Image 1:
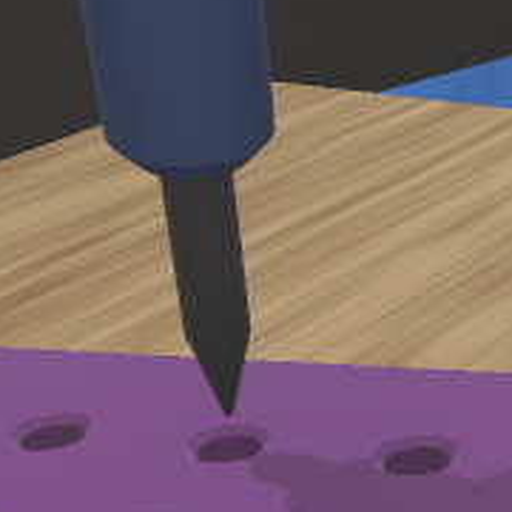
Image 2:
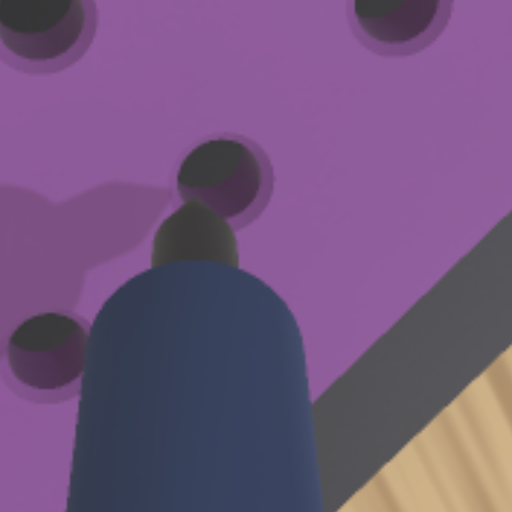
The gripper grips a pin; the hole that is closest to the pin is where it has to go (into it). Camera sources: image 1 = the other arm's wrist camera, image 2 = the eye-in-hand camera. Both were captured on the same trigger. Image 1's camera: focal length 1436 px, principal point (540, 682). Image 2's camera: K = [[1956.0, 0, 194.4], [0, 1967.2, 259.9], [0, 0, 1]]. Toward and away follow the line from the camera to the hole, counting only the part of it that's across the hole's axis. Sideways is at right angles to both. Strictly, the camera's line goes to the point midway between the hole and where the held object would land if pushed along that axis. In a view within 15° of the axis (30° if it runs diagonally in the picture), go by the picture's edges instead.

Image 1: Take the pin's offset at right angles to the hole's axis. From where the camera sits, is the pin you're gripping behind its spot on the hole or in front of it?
In front
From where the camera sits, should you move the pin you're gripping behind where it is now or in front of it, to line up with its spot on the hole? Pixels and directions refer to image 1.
Behind
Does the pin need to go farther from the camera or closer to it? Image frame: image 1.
Farther from the camera, by 2.7 mm.
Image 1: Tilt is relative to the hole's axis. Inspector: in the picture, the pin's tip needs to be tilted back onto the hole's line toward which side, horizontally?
Right
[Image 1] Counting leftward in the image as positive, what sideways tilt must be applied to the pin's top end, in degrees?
2.6°
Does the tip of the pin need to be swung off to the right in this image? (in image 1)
Yes.
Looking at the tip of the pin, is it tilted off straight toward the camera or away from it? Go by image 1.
Away
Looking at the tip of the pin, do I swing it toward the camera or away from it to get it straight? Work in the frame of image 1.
Toward
